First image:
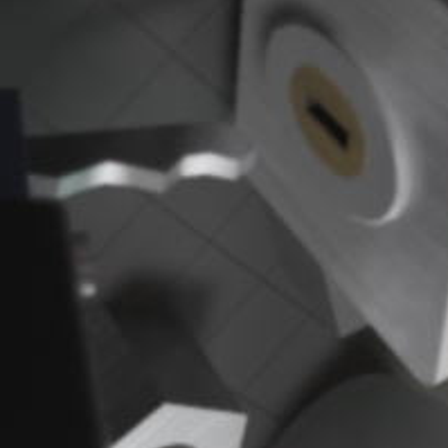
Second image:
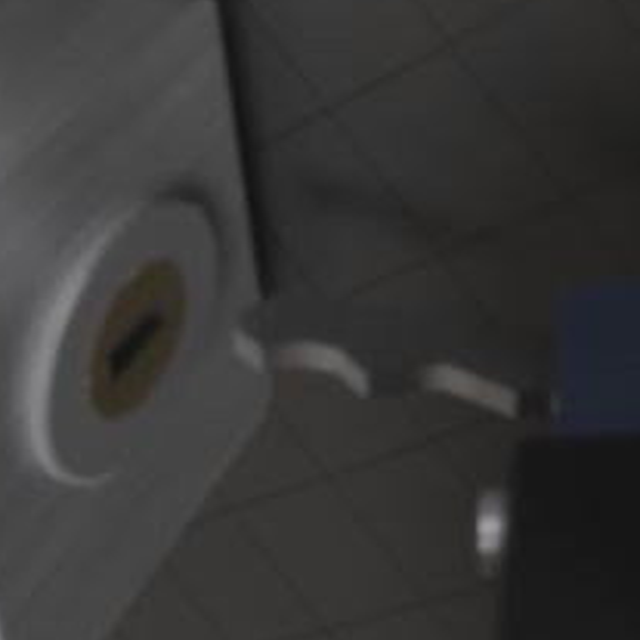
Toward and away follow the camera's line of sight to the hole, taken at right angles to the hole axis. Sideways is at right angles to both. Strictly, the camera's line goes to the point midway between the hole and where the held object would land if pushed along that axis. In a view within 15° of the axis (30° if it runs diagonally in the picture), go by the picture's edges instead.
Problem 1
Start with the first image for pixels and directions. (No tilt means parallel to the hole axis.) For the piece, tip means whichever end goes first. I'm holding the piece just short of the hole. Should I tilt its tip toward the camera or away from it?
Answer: Away from the camera.
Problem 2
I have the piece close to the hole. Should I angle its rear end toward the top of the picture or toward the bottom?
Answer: Bottom
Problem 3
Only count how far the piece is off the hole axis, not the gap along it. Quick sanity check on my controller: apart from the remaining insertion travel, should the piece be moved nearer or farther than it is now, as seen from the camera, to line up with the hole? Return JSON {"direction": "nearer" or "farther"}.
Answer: {"direction": "nearer"}
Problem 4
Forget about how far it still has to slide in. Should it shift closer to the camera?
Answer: Yes
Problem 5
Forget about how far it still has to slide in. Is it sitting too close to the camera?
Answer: No
